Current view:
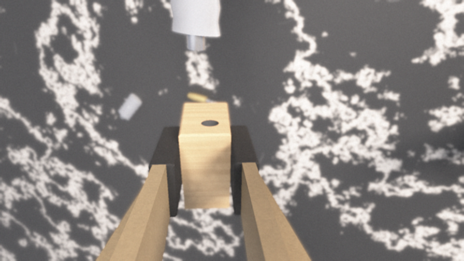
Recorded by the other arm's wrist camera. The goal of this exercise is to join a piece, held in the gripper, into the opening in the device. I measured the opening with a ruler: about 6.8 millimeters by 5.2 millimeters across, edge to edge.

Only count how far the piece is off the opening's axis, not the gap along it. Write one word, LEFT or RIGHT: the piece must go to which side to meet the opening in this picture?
RIGHT
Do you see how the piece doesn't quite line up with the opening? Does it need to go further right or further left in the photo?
It needs to go further right.
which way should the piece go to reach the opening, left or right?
right
